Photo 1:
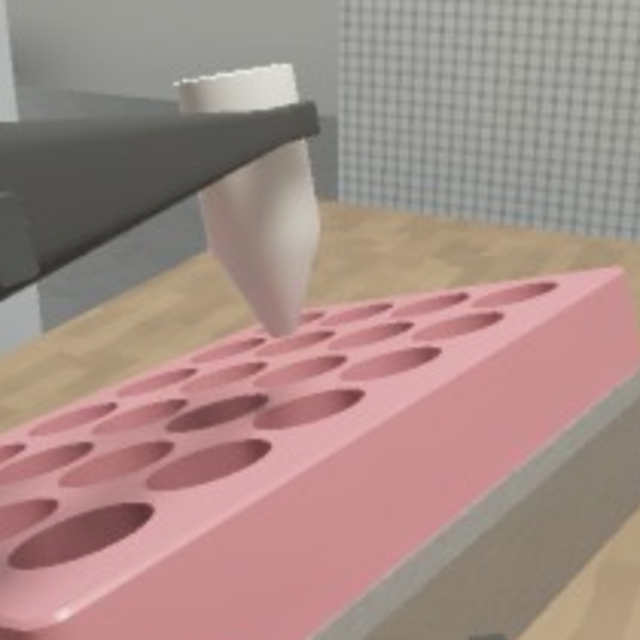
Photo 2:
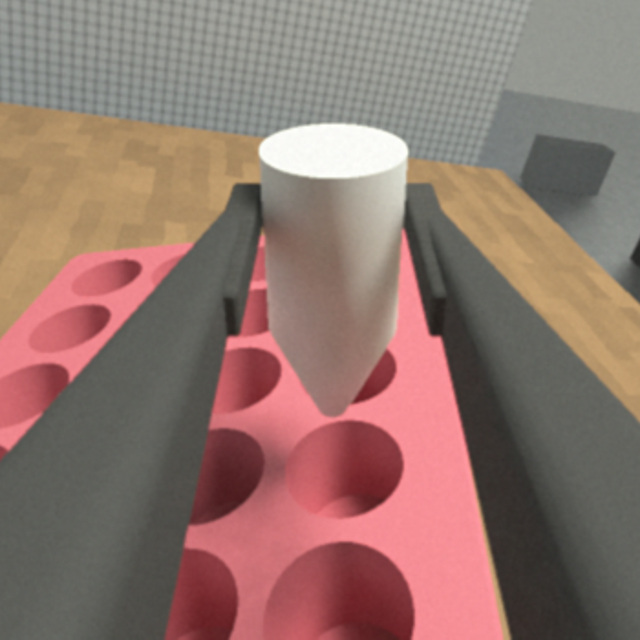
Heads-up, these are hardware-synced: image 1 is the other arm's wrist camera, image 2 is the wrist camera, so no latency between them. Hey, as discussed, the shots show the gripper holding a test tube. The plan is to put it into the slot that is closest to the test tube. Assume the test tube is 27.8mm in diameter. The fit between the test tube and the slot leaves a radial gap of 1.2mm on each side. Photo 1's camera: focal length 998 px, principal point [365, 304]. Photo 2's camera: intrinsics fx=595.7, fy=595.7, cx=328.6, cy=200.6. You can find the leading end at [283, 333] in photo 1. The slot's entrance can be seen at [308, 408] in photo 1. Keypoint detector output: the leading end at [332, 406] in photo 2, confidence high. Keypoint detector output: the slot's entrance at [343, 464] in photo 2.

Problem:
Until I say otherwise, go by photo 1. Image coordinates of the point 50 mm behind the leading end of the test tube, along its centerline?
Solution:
[245, 136]

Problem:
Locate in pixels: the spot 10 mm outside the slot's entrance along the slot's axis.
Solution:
[298, 371]

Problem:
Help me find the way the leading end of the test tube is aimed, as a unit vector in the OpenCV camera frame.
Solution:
[0.16, 0.95, 0.26]

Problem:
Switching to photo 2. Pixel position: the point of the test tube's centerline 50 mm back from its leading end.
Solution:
[333, 219]

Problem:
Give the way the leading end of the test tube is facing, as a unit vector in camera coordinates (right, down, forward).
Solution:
[0.00, 0.90, 0.44]

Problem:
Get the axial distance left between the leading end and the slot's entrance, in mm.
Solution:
20.8 mm

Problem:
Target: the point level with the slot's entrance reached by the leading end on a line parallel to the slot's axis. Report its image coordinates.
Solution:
[343, 469]

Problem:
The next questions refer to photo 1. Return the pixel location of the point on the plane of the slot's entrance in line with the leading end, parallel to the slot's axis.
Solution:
[305, 410]

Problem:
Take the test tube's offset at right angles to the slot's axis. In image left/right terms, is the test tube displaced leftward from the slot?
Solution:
Yes

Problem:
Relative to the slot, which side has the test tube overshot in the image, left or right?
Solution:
Left

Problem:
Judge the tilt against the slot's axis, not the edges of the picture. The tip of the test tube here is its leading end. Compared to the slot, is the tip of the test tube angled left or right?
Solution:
Left.

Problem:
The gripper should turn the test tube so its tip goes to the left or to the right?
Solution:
So the tip goes to the right.

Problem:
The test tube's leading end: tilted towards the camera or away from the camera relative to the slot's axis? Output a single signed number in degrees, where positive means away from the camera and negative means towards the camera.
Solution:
7
